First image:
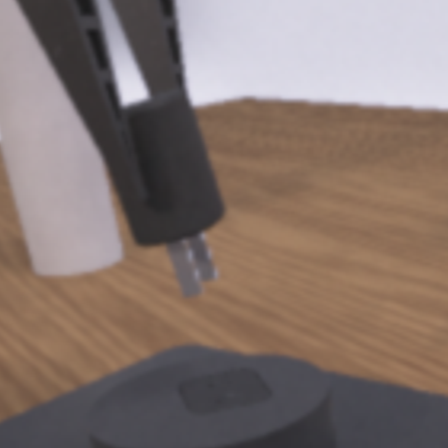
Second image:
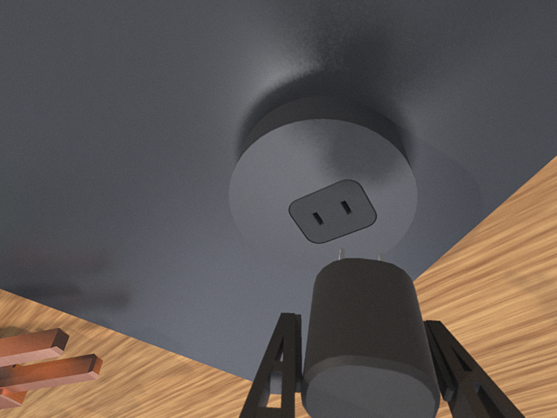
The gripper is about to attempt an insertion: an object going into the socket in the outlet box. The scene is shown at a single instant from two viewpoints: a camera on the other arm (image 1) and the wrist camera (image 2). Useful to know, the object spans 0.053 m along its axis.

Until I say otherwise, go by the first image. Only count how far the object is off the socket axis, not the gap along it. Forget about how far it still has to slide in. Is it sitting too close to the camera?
No
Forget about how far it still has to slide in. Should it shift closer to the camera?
Yes
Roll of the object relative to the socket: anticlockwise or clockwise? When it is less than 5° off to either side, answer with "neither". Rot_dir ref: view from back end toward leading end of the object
Clockwise
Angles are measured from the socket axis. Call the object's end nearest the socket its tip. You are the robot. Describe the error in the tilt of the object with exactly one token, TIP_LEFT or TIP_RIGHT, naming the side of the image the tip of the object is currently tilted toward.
TIP_RIGHT
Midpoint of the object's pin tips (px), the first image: (201, 287)
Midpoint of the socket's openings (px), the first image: (223, 390)
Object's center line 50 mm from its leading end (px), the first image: (142, 116)
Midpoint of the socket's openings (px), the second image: (332, 213)
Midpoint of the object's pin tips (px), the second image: (360, 257)
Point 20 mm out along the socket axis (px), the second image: (332, 247)
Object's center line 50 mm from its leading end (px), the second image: (367, 391)
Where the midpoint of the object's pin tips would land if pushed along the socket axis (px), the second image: (355, 205)
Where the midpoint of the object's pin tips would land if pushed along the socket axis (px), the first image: (218, 379)
